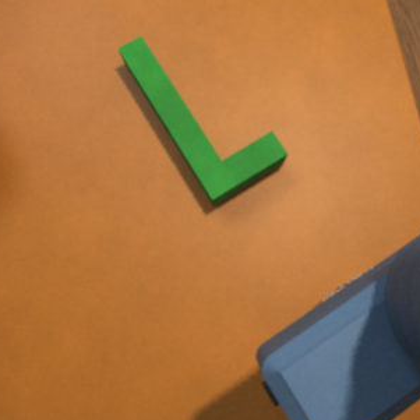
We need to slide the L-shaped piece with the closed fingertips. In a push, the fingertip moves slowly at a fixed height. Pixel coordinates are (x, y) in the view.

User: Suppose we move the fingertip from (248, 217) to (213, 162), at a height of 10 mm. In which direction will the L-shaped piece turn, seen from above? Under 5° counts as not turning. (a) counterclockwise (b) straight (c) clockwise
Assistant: b
